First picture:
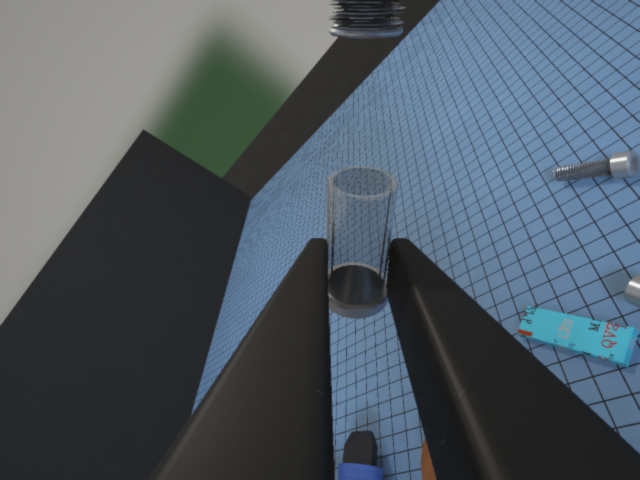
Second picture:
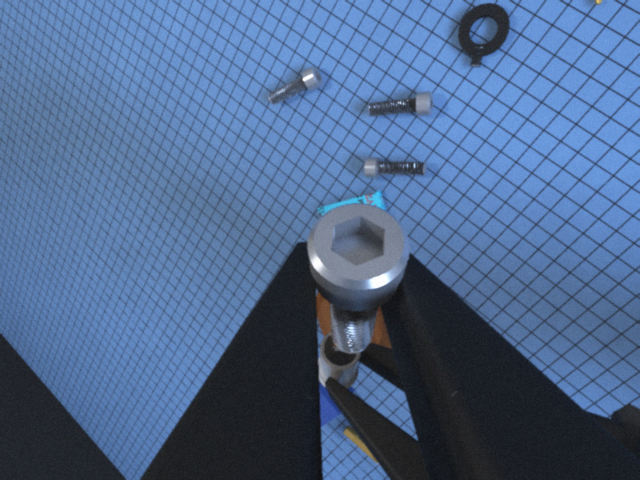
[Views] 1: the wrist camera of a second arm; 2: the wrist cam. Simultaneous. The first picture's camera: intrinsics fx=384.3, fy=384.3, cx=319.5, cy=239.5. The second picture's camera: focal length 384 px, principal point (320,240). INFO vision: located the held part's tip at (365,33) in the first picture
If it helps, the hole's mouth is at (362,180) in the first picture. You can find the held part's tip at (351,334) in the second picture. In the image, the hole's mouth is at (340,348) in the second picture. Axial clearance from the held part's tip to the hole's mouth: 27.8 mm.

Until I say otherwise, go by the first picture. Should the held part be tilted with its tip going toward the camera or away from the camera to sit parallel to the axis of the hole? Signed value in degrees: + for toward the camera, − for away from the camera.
-2.5
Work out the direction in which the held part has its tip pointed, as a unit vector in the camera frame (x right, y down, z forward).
[0.01, 0.83, 0.56]
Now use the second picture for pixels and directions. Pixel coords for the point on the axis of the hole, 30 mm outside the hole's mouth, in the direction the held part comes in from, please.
(345,319)
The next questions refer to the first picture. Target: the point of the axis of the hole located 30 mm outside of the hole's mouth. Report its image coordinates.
(375,14)
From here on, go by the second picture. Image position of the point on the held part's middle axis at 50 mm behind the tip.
(358,242)
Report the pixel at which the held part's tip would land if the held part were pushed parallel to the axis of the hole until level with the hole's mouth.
(346,358)
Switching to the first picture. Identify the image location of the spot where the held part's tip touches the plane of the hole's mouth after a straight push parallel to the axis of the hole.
(355,189)
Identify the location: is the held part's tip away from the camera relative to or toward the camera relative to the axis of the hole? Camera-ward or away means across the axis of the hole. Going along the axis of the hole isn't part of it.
toward
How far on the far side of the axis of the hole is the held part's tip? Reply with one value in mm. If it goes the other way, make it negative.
-4
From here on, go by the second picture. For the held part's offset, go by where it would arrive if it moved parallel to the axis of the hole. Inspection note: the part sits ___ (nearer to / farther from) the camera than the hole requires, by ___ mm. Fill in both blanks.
Nearer to, 3 mm
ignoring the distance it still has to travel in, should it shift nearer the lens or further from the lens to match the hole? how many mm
further from the lens, 3 mm
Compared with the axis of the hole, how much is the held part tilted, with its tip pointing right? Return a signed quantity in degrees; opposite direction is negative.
2.6
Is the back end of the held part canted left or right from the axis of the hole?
left
